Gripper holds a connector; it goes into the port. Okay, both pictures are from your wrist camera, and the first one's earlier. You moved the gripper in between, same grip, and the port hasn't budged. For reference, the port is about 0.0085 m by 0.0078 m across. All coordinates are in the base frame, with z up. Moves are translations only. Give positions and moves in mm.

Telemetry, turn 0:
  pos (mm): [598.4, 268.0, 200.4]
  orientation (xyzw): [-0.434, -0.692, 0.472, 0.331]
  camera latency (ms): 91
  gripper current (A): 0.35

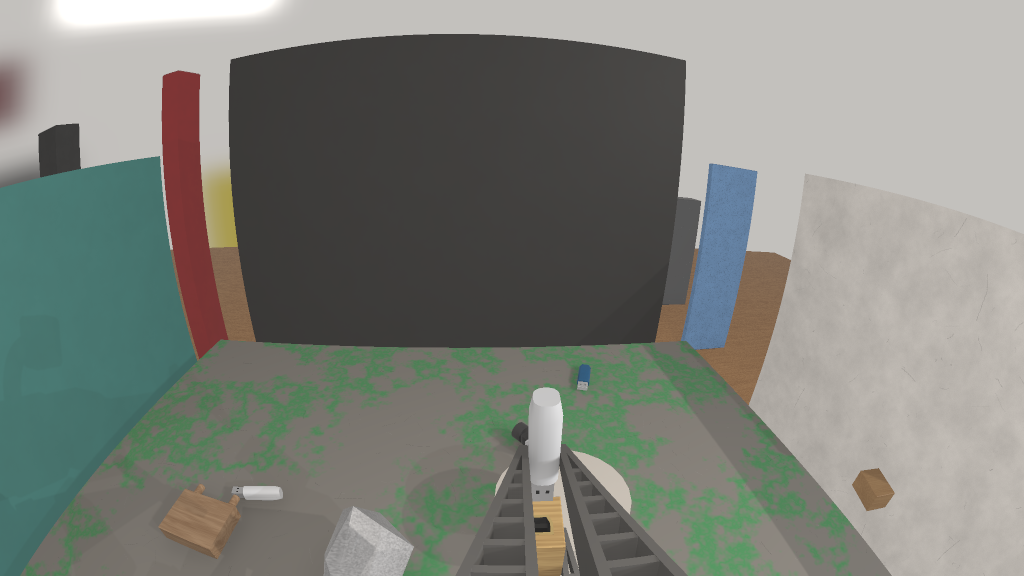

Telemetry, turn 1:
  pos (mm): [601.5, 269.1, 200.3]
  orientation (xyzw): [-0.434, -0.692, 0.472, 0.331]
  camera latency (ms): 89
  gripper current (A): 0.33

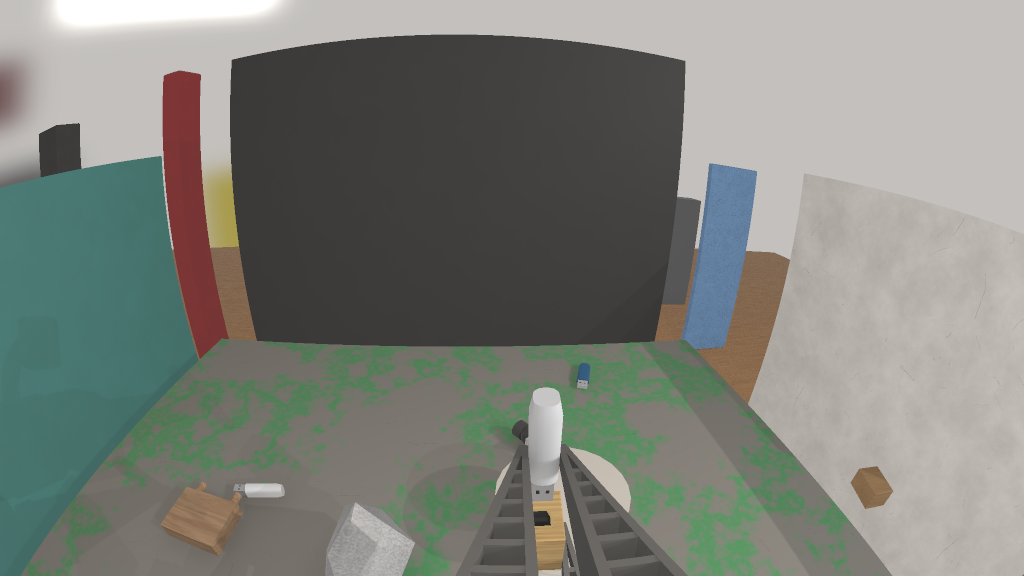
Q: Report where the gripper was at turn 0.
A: [598.4, 268.0, 200.4]

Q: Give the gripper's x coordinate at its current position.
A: 601.5
